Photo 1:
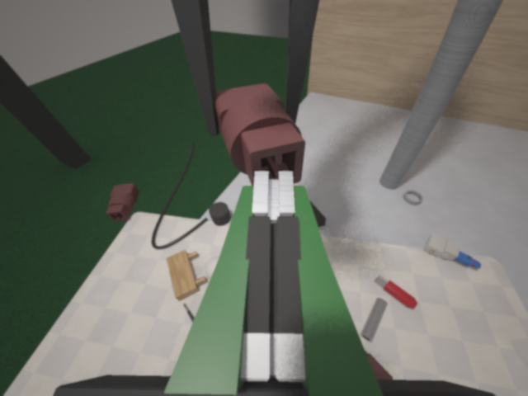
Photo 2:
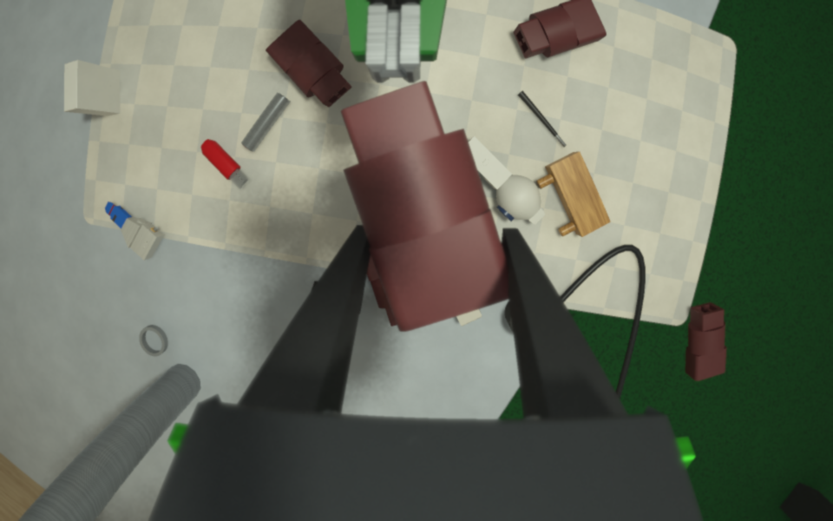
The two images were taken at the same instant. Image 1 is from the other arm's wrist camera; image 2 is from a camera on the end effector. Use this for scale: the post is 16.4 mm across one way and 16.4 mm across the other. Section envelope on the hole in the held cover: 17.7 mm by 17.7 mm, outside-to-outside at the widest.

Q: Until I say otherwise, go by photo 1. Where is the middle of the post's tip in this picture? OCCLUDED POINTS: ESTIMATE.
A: (273, 179)
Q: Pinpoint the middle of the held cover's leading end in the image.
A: (278, 169)
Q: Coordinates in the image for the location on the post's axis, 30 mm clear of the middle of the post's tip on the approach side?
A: (273, 136)
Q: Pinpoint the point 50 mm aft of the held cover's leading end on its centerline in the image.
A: (251, 121)
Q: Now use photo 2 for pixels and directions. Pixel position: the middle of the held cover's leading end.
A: (386, 99)
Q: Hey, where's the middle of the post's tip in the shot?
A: (394, 77)
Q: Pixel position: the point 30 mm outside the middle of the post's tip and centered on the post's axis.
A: (391, 168)
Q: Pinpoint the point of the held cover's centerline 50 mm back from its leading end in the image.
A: (435, 243)
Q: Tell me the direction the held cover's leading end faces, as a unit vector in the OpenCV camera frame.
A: [-0.32, -0.92, -0.21]
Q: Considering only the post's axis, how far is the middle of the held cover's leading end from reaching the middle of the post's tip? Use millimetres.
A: 7.4 mm
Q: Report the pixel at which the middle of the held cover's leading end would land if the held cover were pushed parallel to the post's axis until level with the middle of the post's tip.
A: (386, 78)
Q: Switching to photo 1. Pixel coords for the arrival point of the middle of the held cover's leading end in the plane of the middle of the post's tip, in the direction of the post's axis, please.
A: (278, 180)
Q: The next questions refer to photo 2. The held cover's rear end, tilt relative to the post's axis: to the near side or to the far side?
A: Far side
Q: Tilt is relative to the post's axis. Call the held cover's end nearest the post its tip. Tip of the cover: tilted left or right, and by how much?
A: Left by 20°
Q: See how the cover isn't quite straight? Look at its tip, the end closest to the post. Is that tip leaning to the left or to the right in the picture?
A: Left
